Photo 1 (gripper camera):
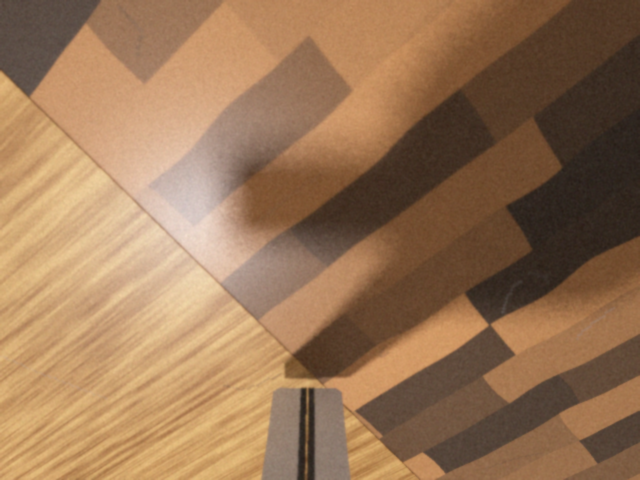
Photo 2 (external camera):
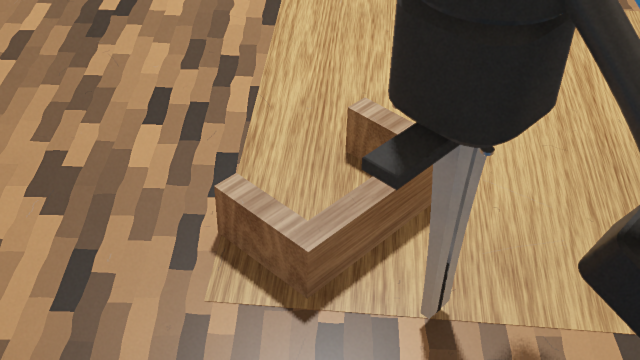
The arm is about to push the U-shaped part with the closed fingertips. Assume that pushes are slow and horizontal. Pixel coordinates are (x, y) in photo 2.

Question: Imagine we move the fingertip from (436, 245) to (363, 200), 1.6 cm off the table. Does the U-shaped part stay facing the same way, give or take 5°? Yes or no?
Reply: Yes
